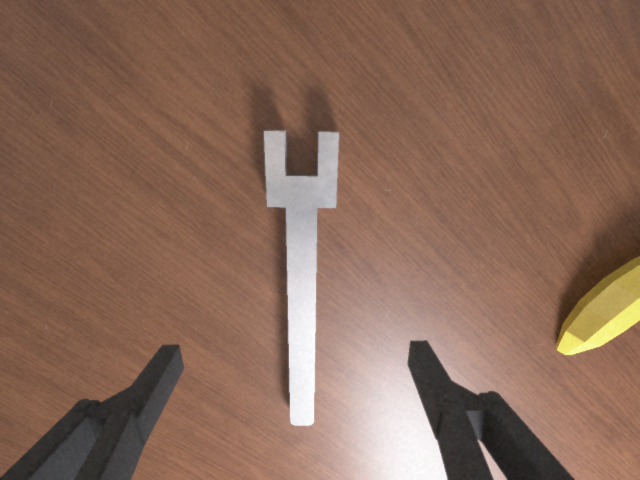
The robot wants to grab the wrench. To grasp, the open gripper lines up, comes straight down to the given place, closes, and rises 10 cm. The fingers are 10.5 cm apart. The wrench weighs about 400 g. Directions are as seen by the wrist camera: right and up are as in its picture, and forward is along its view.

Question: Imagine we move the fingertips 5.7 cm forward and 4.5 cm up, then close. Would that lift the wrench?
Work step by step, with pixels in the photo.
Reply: Open fingertips: (219, 253) and (383, 251)
Their height above the table: 0.6 cm
Way in: clear.
The fingers overlap it by 0.5 cm from their tips.
They meet a corner or a slope.
That's too steep for friction to hold.
Answer: No
